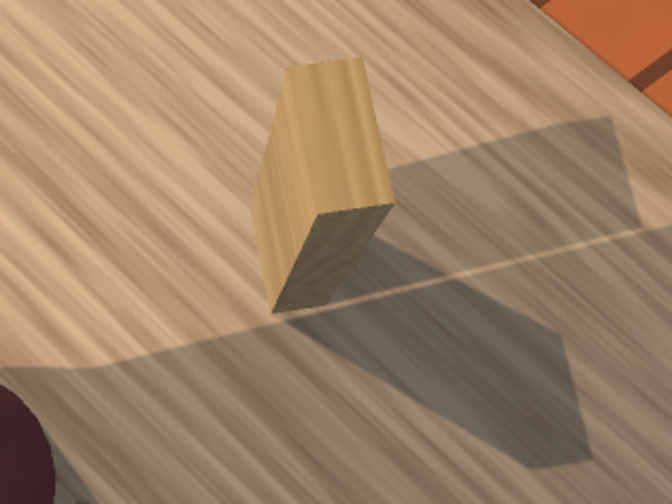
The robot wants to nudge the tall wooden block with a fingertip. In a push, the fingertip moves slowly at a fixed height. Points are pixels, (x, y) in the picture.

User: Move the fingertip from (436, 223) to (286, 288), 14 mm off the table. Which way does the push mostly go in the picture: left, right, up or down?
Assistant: left

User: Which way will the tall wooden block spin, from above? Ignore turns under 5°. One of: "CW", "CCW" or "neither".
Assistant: CW
